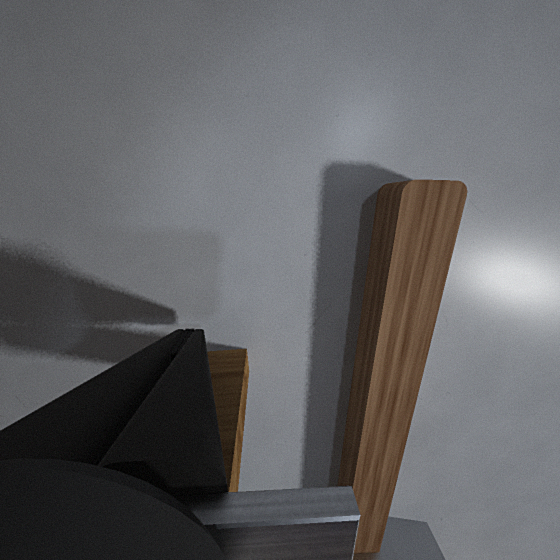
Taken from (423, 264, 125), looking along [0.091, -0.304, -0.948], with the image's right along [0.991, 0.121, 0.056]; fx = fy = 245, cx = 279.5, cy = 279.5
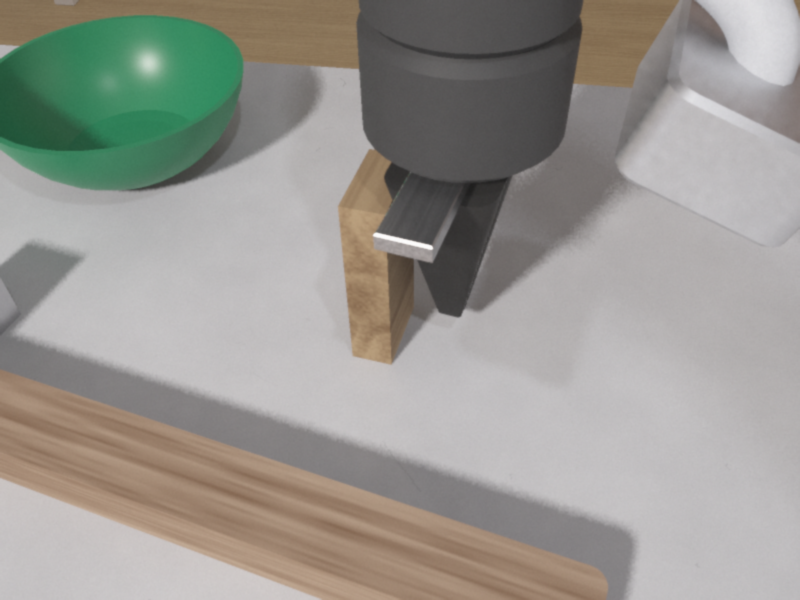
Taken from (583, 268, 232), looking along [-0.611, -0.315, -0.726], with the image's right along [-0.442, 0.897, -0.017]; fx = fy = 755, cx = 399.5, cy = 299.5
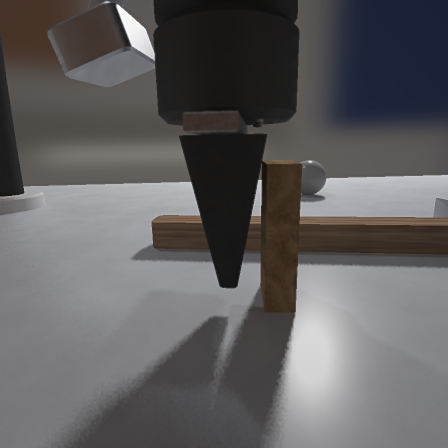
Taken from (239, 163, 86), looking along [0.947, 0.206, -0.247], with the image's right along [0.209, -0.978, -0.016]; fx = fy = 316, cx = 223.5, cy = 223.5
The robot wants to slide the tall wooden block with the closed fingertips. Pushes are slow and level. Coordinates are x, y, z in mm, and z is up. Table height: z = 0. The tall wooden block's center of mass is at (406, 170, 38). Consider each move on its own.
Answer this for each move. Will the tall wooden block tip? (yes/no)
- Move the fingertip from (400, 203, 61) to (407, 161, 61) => yes
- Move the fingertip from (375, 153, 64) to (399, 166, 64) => yes
